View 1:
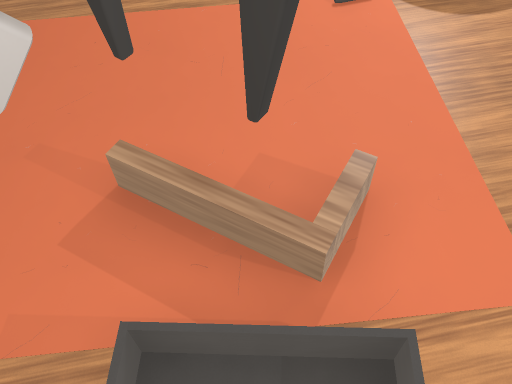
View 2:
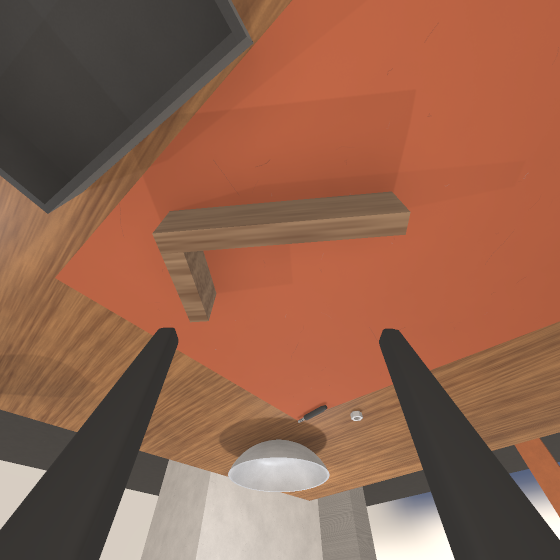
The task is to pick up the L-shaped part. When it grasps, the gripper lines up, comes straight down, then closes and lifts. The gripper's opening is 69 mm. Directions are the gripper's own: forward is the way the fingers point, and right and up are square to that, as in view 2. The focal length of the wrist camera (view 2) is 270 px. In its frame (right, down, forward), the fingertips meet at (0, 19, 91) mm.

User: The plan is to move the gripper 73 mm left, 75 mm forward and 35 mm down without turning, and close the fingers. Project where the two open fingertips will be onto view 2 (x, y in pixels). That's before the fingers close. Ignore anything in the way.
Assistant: (109, 279) and (218, 280)

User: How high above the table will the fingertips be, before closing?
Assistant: 36 mm

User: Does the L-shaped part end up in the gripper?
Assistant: No.
